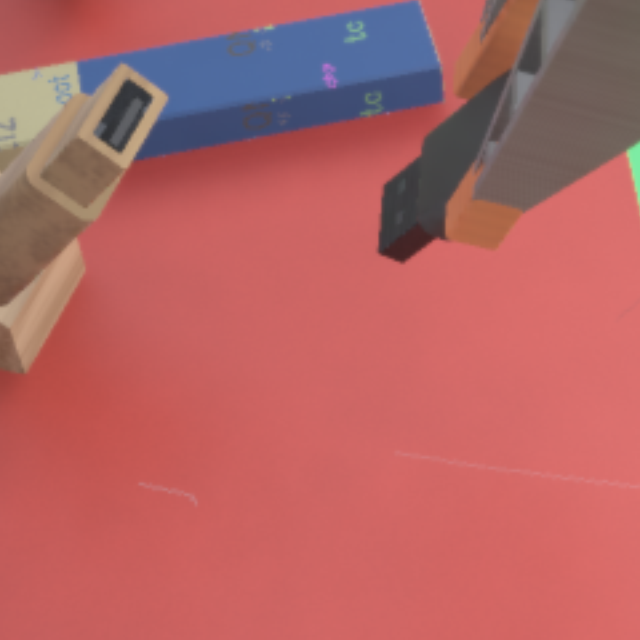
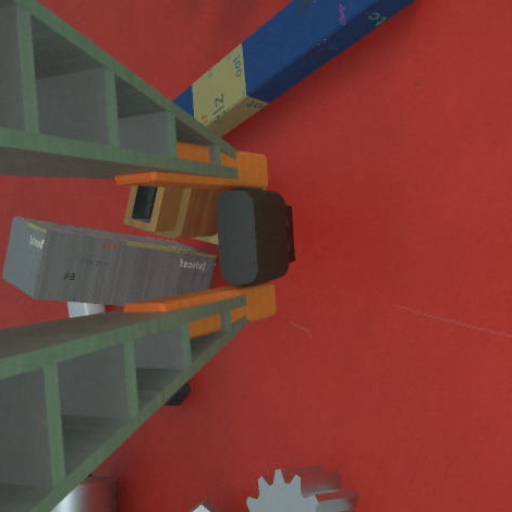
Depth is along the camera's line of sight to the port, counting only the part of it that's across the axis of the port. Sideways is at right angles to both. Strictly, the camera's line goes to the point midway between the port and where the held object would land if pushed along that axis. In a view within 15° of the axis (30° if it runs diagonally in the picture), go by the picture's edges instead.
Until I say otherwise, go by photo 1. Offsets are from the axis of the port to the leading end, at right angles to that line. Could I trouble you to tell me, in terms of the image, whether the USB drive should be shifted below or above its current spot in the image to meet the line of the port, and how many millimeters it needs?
Above, 37 mm
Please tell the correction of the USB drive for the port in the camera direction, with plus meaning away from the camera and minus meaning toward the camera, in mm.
-11 mm
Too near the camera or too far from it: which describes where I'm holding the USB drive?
Too far from it.
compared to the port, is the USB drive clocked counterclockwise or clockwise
counterclockwise
